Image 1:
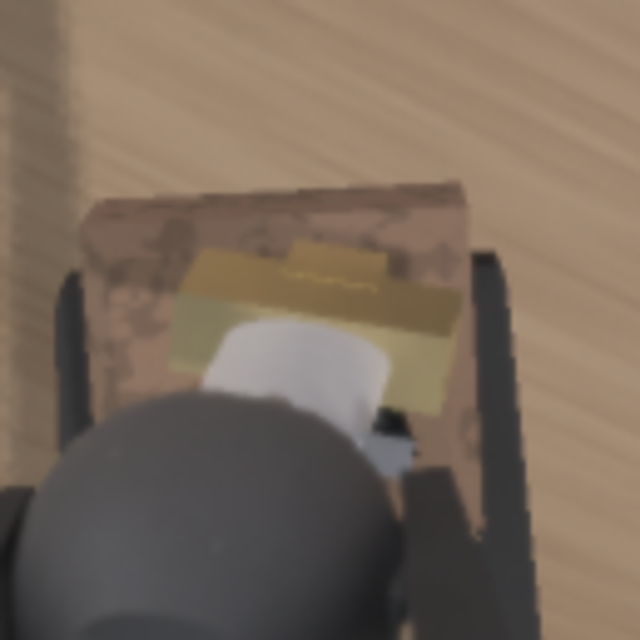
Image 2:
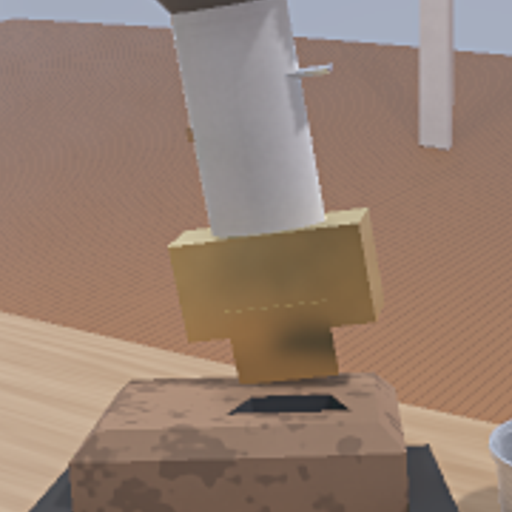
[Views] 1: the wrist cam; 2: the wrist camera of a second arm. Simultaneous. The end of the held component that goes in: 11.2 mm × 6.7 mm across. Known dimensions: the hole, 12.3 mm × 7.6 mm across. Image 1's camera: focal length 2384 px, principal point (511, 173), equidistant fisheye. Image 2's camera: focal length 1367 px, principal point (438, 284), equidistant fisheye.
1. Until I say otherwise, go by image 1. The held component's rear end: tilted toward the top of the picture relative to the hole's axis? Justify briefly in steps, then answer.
Tip at (337, 283)
50 mm back along its center line: (224, 549)
If it were straight, that would be at (330, 443)
The difference has a component of 109.5 px toward the bottom of the picture
At about 15.83 px/mm, that's 109.5 / 15.83 = 6.9 mm
Its rear end leans asin(6.9 / 50) = 8° that way, so its tip points toward the top of the picture
So: no
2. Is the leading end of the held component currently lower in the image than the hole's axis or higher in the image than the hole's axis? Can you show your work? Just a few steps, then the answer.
Tip at (337, 283), hole at (341, 415)
Gap along the axis ≈ 1.2 mm
Pushed straight in, it lands at (337, 281)
Its miss has a component of 134.0 px toward the top of the picture
Scale that way ≈ 11.97 px/mm
Offset = 134.0 / 11.97 = 11.2 mm
So: higher
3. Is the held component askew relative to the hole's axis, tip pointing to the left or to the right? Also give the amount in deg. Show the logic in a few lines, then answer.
Tip at (337, 283)
50 mm back along its center line: (224, 549)
If it were straight, that would be at (330, 443)
The difference has a component of 109.1 px to the left
At about 16.48 px/mm, that's 109.1 / 16.48 = 6.6 mm
Its rear end leans asin(6.6 / 50) = 8° that way, so its tip points to the right
So: right, 8 deg
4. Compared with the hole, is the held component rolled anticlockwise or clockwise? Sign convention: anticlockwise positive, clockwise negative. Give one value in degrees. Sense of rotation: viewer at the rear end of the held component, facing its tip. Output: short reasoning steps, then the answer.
Across its tip, its midline runs from (274, 273) to (400, 294)
Matched to the hole, that would run from (274, 284) to (401, 282)
So it's rolled about 11° clockwise
So: -11
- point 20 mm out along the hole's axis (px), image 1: (340, 481)
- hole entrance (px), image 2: (289, 403)
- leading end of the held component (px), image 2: (295, 369)
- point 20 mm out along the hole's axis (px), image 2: (281, 206)
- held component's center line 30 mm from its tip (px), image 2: (244, 98)
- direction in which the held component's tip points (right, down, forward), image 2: [0.15, 0.95, 0.29]
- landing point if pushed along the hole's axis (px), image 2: (296, 379)
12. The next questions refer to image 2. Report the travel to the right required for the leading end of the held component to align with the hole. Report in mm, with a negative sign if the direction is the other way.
-0.8
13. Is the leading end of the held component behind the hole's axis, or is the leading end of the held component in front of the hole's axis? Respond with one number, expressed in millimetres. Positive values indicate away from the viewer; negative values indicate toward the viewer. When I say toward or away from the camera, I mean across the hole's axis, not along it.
+11.2
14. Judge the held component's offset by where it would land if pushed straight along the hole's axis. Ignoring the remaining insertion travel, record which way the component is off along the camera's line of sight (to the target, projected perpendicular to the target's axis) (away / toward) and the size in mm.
Away, 11.2 mm
